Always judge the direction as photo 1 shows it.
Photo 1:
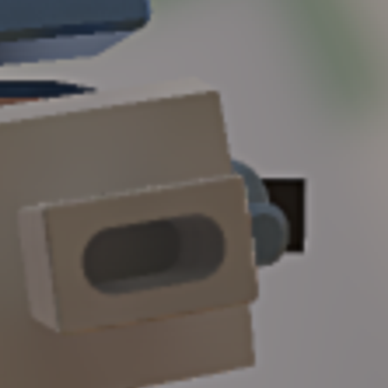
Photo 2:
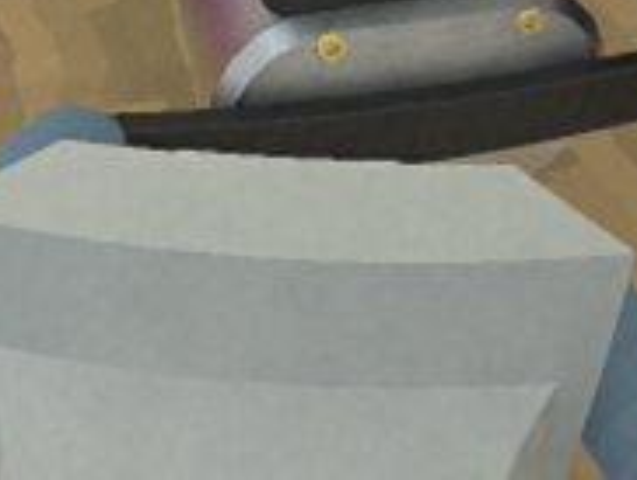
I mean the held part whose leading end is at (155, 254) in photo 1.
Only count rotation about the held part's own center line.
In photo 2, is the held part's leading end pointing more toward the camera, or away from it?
away

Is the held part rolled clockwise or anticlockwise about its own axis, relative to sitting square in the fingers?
anticlockwise
